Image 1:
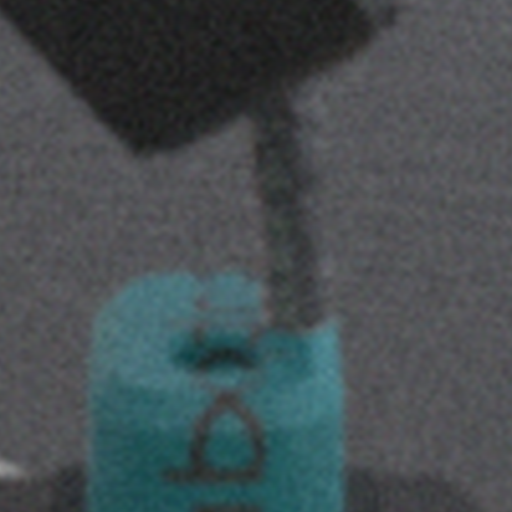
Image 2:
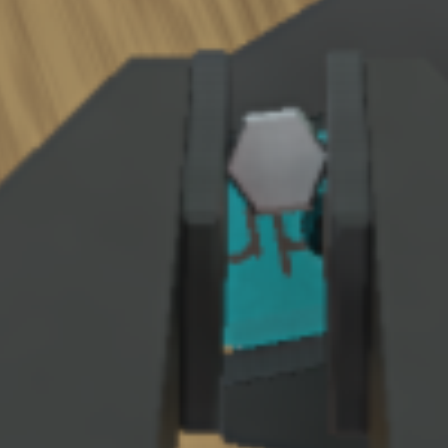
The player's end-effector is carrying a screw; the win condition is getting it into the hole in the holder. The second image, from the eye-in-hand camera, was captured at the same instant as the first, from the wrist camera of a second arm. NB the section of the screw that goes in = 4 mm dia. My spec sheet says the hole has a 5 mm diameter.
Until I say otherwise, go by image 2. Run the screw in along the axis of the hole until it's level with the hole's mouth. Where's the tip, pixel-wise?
(277, 172)
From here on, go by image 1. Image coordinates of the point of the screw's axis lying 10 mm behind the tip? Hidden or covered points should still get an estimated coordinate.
(285, 151)
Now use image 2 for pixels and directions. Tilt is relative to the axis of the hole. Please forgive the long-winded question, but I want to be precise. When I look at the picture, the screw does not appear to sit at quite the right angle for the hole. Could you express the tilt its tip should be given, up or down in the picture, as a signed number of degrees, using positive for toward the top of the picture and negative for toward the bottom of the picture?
-3.5°
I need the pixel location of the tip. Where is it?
(277, 171)
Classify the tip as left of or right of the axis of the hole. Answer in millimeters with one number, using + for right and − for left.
-4
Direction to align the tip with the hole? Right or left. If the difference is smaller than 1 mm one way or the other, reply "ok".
Right
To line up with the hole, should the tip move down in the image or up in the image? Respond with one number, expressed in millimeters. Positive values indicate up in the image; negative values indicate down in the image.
-4
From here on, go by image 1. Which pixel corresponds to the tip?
(297, 322)
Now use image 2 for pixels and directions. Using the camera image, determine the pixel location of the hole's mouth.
(334, 225)
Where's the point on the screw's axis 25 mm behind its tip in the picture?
(277, 163)
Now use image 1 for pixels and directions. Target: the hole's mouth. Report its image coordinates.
(214, 351)
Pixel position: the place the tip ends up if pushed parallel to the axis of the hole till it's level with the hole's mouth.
(297, 326)
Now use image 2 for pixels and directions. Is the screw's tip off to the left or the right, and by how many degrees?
The left, 3.0°
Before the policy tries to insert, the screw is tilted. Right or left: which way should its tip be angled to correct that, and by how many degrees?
Right, 3.0 degrees
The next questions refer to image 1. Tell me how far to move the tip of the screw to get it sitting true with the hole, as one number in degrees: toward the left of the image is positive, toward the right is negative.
3.9°
